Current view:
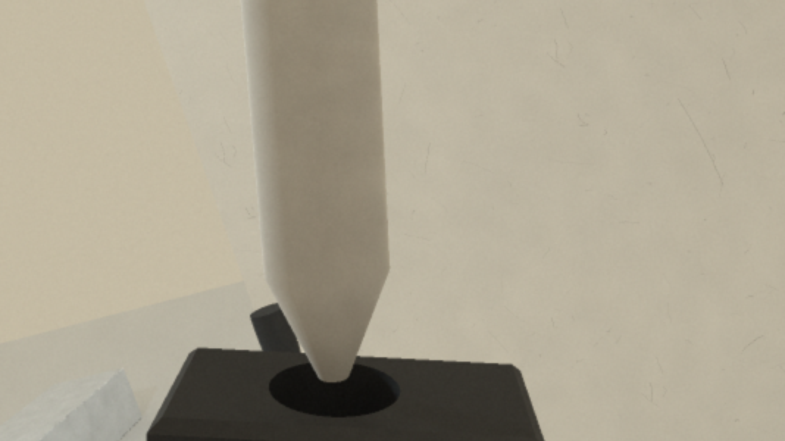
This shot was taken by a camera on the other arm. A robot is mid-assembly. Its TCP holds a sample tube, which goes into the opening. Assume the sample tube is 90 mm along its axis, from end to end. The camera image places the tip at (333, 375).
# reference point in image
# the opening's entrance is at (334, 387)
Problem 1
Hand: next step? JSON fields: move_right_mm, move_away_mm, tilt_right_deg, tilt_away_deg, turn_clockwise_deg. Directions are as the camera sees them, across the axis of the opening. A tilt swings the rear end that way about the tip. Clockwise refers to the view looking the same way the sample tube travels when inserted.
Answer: {"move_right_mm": 0.1, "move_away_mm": -0.1, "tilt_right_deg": 6, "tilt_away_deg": 0, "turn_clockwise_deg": 0}
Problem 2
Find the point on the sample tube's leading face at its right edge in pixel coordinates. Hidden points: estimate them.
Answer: (349, 374)
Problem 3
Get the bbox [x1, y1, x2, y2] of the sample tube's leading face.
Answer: [318, 369, 349, 382]
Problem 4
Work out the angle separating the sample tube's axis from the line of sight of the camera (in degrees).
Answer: 66
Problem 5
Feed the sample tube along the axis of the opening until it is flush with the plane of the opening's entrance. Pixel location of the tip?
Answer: (333, 387)
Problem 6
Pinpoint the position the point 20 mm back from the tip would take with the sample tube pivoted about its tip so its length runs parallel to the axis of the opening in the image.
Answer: (340, 211)
